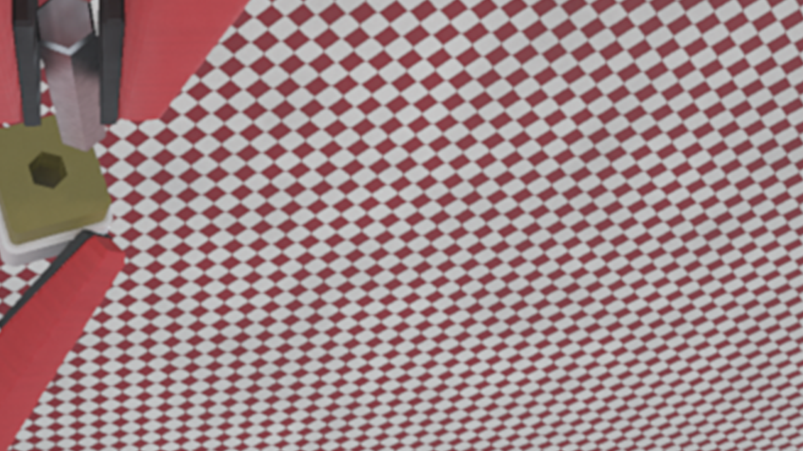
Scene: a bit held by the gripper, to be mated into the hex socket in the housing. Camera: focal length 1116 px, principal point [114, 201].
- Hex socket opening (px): [47, 170]
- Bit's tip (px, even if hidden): [82, 128]
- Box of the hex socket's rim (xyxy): [28, 151, 67, 188]
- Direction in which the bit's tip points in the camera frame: [0.01, 0.19, 0.98]
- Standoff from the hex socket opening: 48.8 mm
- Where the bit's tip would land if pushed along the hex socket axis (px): [60, 212]
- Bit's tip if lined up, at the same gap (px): [66, 75]
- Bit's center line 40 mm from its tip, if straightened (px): [112, 15]
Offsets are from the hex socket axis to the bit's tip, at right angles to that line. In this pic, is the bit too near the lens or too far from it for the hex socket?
Too near
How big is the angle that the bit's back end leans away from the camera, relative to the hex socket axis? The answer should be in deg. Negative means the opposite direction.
-6.4
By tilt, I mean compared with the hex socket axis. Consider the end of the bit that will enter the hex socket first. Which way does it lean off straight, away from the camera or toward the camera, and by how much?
Away from the camera, 6.4°
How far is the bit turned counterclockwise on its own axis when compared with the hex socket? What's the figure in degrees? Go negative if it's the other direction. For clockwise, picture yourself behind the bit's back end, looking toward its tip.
-8.6
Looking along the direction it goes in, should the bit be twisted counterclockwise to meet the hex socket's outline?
Yes.
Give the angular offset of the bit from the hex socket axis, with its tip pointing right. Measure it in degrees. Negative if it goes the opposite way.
6.4
